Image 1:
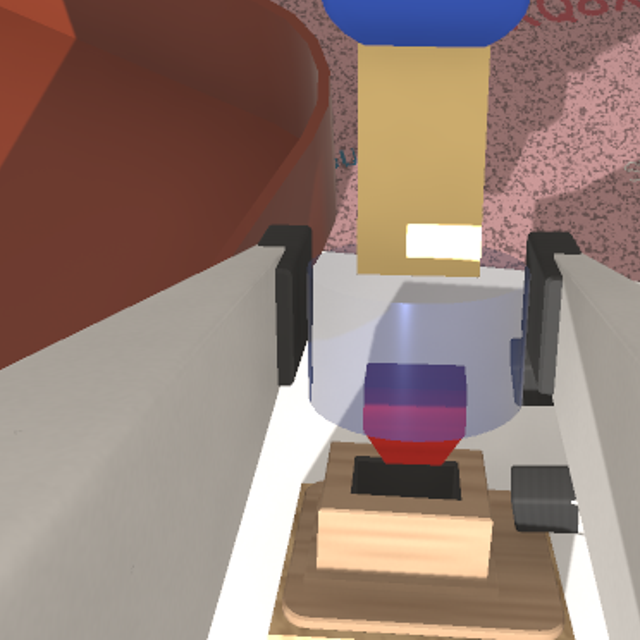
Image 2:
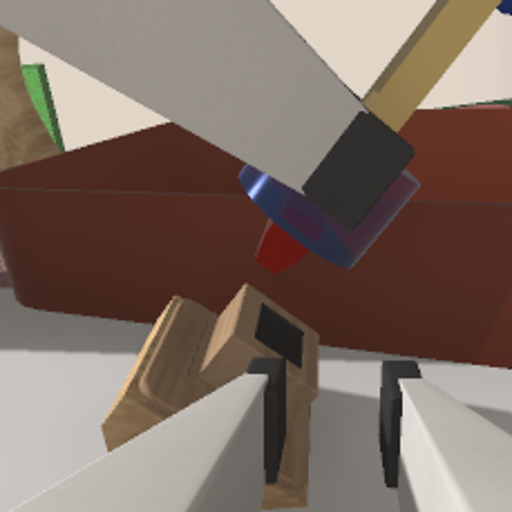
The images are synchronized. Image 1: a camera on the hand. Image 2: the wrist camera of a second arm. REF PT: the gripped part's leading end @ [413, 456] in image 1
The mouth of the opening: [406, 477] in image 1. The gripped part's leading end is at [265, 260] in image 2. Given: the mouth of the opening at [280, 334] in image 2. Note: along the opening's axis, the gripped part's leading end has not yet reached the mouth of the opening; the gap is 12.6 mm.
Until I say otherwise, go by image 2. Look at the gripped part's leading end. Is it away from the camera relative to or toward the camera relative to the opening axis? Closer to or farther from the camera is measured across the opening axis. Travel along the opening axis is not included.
Toward
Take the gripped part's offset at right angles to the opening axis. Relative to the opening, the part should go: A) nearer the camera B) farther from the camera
B
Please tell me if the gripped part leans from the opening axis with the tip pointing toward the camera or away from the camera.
Toward
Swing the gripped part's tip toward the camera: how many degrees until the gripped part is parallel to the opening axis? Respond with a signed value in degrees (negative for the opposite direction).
-2.3
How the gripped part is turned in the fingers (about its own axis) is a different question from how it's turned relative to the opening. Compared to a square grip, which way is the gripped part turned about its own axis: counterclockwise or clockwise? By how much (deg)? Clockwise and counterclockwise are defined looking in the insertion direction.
0.0°
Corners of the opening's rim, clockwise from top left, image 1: [358, 457], [454, 463], [457, 497], [354, 491]
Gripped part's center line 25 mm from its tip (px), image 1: [417, 317]
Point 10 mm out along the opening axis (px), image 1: [409, 429]
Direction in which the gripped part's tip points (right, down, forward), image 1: [-0.02, 0.96, 0.29]
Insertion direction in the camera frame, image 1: [-0.06, 0.96, 0.29]
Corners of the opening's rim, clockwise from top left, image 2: [263, 304], [301, 331], [299, 366], [257, 338]
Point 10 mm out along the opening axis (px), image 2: [306, 303]
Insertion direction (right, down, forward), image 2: [-0.62, 0.69, 0.37]
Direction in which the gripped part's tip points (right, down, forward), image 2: [-0.61, 0.71, 0.34]
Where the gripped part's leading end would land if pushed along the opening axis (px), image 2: [233, 302]
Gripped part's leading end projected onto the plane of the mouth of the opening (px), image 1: [409, 520]
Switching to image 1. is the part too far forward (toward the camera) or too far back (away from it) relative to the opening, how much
too far forward, 13.3 mm
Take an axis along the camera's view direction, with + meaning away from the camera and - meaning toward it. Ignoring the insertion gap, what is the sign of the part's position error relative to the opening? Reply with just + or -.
-
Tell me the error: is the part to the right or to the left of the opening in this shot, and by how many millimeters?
To the right, 1.0 millimeters
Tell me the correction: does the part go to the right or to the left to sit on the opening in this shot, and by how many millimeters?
To the left, 1.0 millimeters
